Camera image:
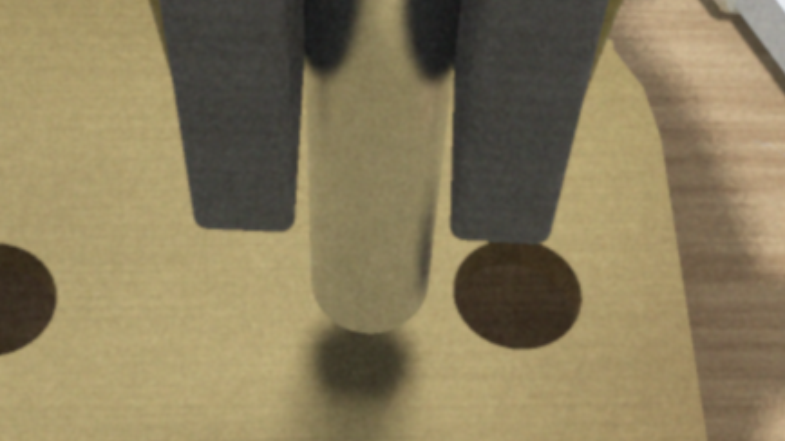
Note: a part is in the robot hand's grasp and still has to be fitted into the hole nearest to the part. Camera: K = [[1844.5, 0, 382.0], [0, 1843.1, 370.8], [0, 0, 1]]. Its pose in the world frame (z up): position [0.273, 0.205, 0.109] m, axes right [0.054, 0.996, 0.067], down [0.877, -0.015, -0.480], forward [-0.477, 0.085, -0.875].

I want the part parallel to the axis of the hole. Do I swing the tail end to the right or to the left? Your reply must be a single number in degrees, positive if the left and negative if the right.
-1.2

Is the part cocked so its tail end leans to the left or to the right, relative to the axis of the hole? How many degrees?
left, 1.2°

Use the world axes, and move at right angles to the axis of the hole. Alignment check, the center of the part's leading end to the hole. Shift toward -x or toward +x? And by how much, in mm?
-x, 2.5 mm

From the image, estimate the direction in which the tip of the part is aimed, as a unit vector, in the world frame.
[-0.12, 0.05, -0.99]

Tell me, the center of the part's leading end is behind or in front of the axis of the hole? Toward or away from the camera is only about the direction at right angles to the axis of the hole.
in front

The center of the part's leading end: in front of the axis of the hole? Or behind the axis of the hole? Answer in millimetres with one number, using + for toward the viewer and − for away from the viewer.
+5.4

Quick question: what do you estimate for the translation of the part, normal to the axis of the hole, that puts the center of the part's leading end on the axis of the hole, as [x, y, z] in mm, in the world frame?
[-2.5, 13.3, 0.0]

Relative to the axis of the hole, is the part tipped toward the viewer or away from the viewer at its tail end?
toward

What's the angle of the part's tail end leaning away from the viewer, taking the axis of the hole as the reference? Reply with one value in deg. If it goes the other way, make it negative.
-7.3
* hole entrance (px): [517, 293]
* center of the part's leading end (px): [369, 278]
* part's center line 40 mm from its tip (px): [381, 7]
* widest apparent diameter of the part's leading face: 118 px
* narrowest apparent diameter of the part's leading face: 107 px
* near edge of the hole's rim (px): [508, 348]
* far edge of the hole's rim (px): [526, 239]
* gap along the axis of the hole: 6.7 mm
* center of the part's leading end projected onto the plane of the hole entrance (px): [365, 319]
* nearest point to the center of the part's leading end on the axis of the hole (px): [528, 251]
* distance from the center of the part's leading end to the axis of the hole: 13.5 mm
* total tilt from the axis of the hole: 7.4°
